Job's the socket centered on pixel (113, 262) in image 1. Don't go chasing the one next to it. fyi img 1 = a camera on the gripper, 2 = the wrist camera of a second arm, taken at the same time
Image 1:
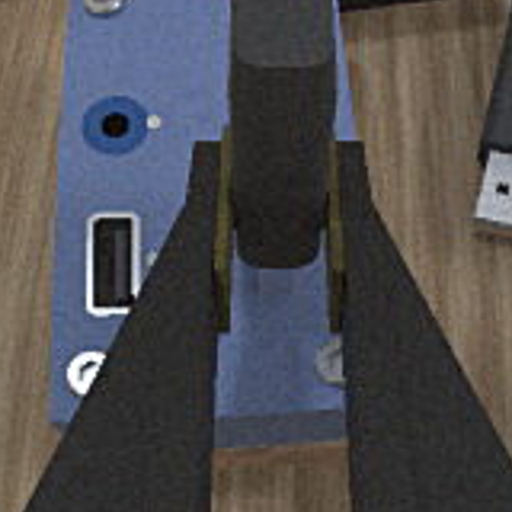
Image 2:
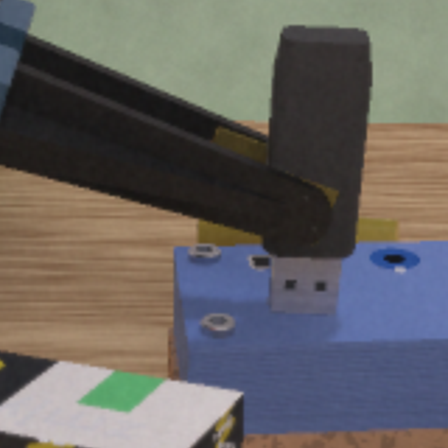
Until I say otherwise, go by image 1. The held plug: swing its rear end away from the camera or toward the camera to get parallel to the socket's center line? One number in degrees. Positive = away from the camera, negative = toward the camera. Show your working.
If it were straight, the held plug would be seen about 24° from end-on
It's seen about 25° from end-on
Its rear end leans 25 - 24 = 1° away from the camera, so its tip points toward the camera
So: -1

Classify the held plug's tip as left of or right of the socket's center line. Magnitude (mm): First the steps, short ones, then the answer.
Tip at (276, 253), socket at (113, 262)
Gap along the axis ≈ 0.4 mm
Pushed straight in, it lands at (276, 254)
Its miss has a component of 162.0 px right
Scale that way ≈ 7.89 px/mm
Offset = 162.0 / 7.89 = 20.5 mm
So: 20.5 mm right

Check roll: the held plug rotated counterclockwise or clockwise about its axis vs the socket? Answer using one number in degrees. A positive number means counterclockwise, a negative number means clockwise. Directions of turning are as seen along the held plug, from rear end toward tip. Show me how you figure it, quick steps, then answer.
Across its tip, its midline runs from (258, 253) to (294, 253)
Matched to the socket, that would run from (258, 254) to (294, 251)
So it's rolled about 4° clockwise
So: -4
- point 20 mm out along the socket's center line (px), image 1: (86, 191)
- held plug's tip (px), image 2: (302, 308)
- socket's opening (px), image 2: (286, 261)
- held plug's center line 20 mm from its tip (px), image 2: (311, 204)
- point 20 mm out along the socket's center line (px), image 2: (290, 161)
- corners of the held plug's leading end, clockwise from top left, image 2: (267, 301), (334, 304), (337, 315), (268, 313)
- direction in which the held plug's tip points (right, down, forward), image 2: [-0.05, 0.87, 0.49]
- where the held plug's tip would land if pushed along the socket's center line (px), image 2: (302, 310)
